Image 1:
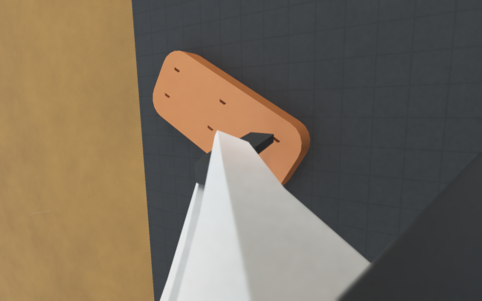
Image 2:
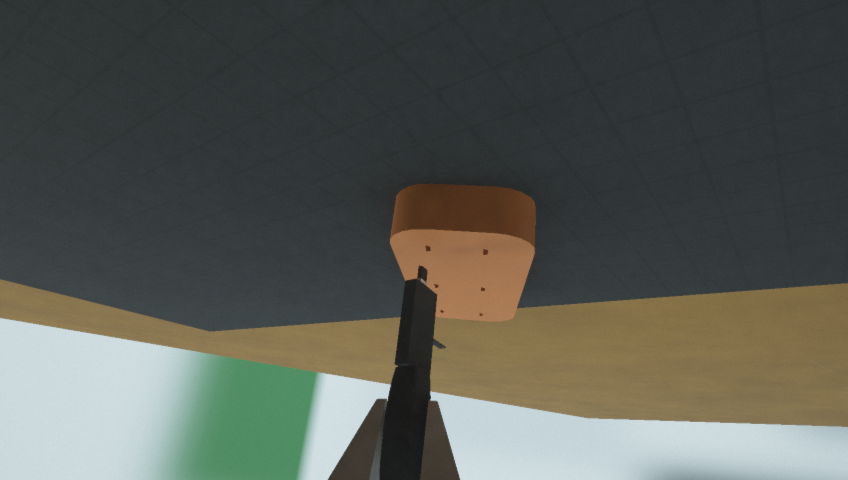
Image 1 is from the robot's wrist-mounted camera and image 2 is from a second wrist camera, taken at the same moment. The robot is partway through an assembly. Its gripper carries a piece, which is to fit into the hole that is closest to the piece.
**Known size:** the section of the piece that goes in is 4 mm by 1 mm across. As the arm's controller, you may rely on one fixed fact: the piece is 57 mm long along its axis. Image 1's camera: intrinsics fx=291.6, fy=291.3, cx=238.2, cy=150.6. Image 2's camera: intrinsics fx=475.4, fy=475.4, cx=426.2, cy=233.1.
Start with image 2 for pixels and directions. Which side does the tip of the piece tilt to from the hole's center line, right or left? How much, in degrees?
0.2° left

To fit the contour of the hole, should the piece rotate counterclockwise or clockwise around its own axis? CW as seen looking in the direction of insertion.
Clockwise

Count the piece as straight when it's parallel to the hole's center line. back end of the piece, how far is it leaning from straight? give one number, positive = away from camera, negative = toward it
-8.8°

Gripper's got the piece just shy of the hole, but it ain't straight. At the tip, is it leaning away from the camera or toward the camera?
Away

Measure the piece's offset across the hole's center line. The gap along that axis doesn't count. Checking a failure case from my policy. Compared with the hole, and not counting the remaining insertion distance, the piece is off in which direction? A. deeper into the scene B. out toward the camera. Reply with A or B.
A

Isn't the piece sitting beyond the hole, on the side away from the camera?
Yes

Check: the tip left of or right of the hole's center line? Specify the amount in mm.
0.6 mm left

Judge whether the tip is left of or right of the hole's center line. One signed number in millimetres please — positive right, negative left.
-0.6
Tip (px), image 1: (266,134)
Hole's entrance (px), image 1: (275,139)
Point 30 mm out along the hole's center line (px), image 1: (244,149)
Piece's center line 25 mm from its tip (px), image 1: (246,147)
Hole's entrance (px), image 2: (428,248)
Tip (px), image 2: (423,268)
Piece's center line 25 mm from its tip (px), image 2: (414,354)
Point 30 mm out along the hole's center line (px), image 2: (416,357)
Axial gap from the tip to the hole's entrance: 4.6 mm
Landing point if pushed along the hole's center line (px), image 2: (425,253)
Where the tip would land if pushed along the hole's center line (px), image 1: (270,133)
